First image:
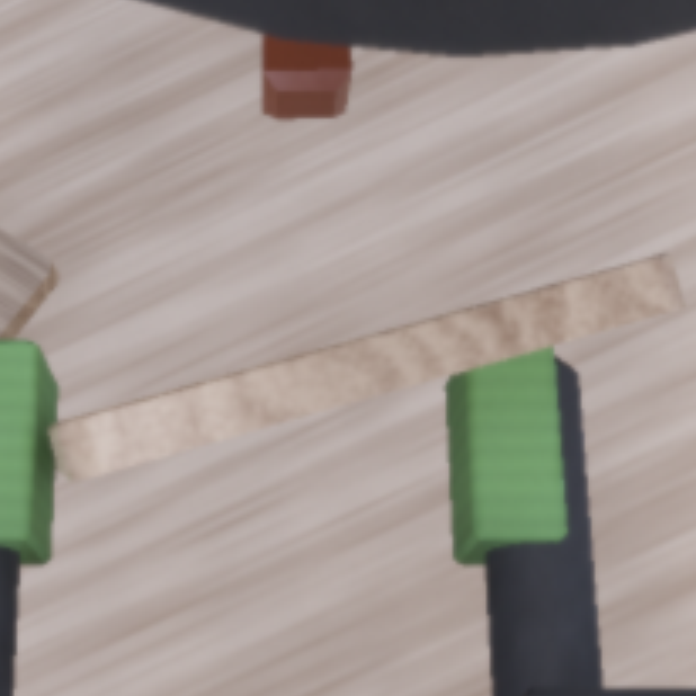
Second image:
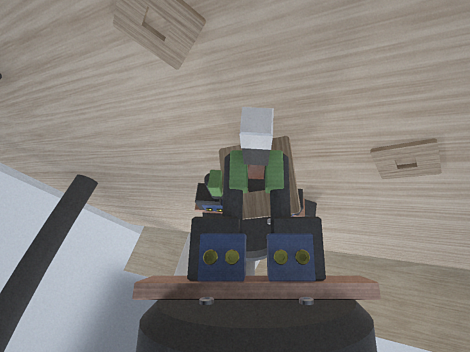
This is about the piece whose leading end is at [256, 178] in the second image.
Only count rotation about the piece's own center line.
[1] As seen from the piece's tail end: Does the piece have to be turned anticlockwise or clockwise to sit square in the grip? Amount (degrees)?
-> Anticlockwise, 10.8 degrees
